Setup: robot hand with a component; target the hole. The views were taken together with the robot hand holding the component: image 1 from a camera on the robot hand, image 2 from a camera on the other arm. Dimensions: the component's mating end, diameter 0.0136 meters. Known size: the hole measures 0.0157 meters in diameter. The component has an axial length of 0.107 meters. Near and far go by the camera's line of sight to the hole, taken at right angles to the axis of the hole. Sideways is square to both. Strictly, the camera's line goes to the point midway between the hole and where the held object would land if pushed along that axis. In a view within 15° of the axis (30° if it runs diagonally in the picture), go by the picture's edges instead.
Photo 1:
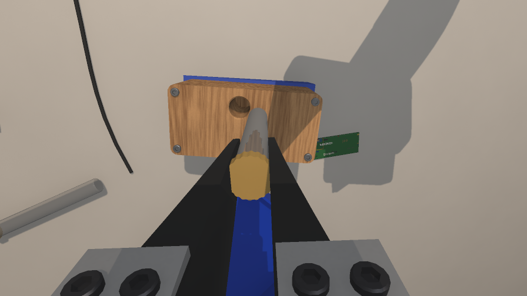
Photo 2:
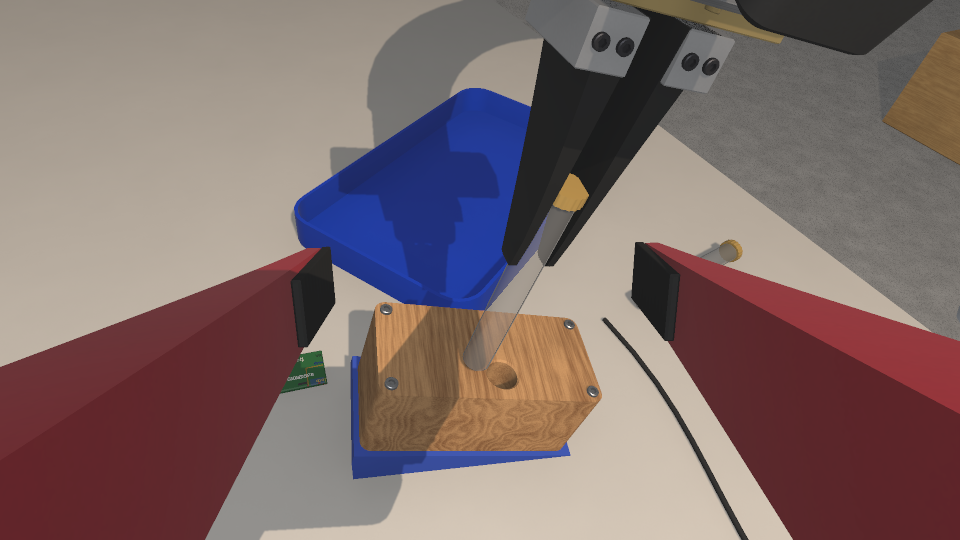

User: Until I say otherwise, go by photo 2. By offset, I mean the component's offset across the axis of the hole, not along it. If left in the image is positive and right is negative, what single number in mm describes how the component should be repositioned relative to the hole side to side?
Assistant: -14.5 mm
